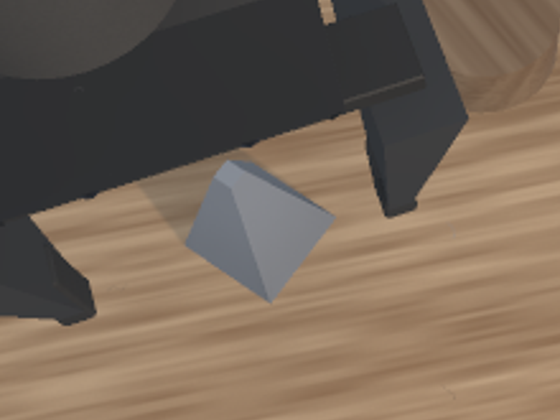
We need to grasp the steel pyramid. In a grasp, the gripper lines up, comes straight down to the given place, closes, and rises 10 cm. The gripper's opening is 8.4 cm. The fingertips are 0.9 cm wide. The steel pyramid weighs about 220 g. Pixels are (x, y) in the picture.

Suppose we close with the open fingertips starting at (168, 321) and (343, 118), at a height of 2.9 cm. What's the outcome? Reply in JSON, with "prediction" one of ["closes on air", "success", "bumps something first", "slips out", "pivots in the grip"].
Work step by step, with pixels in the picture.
Way in: clear.
The fingers overlap it by 2.2 cm from their tips.
Width at the pads: 1.9 cm
Once gripped, the pads press on it about 15° from head-on.
Weight: about 220 g
Center of mass: (252, 215), 0.6 cm horizontally from the middle of where it's gripped
The pads can hold that.
Answer: {"prediction": "success"}
